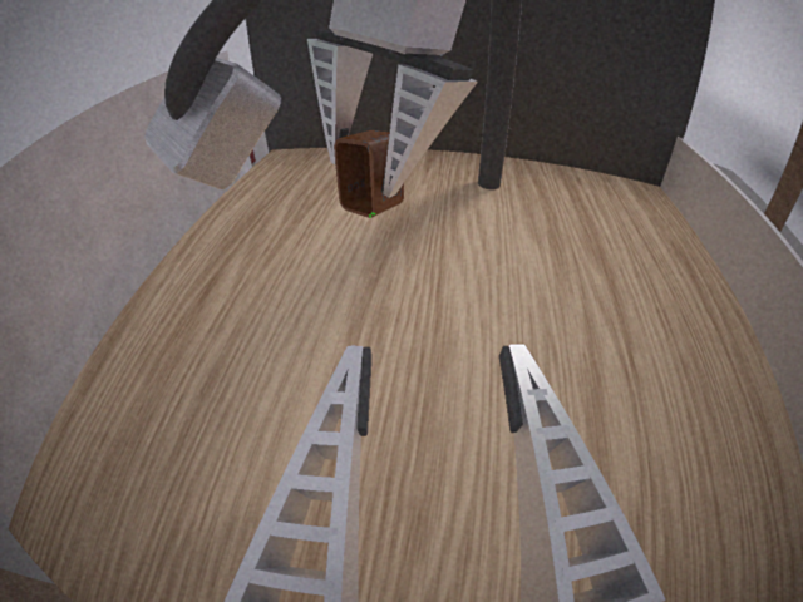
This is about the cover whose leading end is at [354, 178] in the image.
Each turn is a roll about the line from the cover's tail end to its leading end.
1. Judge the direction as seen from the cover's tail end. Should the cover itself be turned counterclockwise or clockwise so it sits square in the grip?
counterclockwise
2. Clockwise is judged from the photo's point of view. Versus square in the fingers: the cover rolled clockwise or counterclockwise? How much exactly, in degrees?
counterclockwise, 17.1°
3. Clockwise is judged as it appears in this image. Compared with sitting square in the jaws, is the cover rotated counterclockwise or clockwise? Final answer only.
counterclockwise
